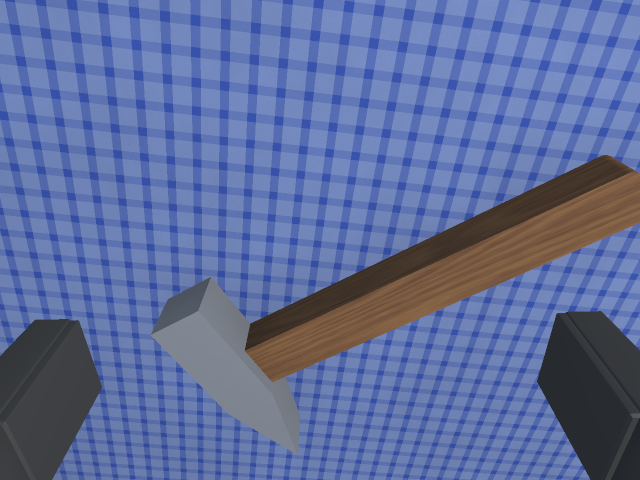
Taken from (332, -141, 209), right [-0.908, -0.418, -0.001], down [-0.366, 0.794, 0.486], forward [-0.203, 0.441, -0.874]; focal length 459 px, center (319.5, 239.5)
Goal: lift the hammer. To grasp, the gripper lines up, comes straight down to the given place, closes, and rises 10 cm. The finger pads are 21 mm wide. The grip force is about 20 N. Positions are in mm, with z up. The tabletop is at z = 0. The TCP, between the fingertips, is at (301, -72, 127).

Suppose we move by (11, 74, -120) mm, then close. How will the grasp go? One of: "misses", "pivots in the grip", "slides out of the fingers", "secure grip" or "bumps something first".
bumps something first

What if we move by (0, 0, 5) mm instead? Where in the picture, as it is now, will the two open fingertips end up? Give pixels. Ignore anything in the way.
(82, 369) and (554, 362)

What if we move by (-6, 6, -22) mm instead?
(142, 322) and (514, 316)

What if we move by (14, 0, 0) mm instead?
(33, 335) and (497, 329)

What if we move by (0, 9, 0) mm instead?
(85, 378) and (522, 372)

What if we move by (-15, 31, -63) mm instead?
(184, 307) and (457, 303)

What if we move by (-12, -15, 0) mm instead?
(158, 327) and (630, 320)
